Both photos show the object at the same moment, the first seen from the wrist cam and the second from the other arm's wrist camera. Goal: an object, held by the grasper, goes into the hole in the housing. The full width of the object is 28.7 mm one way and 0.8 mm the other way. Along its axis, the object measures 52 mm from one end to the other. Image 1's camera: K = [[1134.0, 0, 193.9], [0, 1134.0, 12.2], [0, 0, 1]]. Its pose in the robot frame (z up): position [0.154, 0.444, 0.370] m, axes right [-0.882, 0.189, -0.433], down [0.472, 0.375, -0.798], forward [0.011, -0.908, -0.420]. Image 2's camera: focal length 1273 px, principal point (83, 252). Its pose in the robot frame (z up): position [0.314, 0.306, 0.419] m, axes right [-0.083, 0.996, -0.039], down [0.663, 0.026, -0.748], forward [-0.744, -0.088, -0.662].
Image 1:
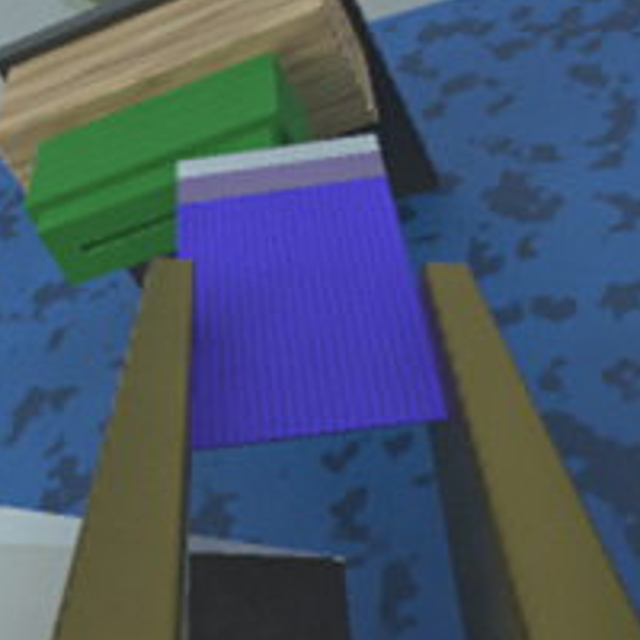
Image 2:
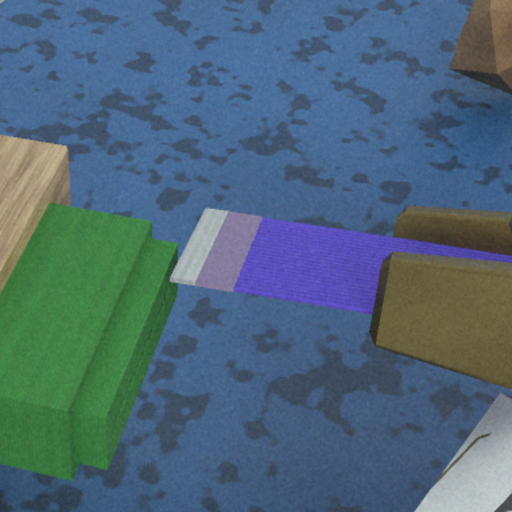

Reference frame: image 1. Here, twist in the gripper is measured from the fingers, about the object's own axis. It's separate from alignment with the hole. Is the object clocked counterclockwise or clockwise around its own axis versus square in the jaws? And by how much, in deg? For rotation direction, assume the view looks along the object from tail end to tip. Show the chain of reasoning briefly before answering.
Across its tip, its midline runs from (180, 163) to (371, 136)
Square in the fingers, that would run from (179, 150) to (372, 149)
So it's rolled about 9° counterclockwise
Answer: 9° counterclockwise
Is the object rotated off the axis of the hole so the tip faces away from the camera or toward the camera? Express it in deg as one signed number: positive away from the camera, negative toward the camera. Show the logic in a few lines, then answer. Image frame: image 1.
If it were straight, the object would be seen about 35° from end-on
It's seen about 35° from end-on
Its tail end leans 35 - 35 = 0°
Answer: 0
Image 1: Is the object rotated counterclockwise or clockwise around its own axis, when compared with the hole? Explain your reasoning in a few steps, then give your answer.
Across its tip, its midline runs from (180, 163) to (371, 136)
Matched to the hole, that would run from (189, 185) to (365, 114)
So it's rolled about 17° clockwise
Answer: clockwise
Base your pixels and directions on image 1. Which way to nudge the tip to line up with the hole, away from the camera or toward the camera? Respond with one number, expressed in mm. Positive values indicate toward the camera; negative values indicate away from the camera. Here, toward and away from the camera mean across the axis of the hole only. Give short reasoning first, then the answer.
Image 1: tip at (275, 150), hole at (167, 219)
Image 2: tip at (188, 242), hole at (144, 350)
Let g be the gap along the axis, d the offset away from image 1's camera, and s the offset to the right in image 1
s ≈ 16.0 mm
In image 1 it looks -10.8 mm out along the axis: 0.63 g + 0.78 d - 0.06 s = -10.8
In image 2 it looks 3.5 mm out along the axis: 0.98 g + 0.07 d + 0.19 s = 3.5
Solving: g = 1.5 mm, d = -13.8 mm
Answer: -13.8
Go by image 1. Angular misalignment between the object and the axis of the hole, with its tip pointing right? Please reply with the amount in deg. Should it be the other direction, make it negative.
-2
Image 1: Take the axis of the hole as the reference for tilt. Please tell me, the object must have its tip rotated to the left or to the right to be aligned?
To the right.
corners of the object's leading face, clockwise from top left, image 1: (180, 161), (371, 134), (372, 139), (181, 165)
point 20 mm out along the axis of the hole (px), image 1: (161, 312)
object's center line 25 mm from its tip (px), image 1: (291, 264)
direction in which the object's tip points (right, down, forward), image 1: [-0.01, -0.46, 0.89]
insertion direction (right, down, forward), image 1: [0.02, -0.48, 0.88]
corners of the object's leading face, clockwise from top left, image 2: (205, 208), (204, 212), (170, 280), (170, 275)
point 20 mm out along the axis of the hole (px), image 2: (270, 377)
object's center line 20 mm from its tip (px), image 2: (310, 261)
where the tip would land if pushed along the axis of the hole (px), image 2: (179, 240)
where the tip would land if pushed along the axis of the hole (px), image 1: (275, 143)
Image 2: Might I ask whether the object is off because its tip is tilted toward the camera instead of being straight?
Yes
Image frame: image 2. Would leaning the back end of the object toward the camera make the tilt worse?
No
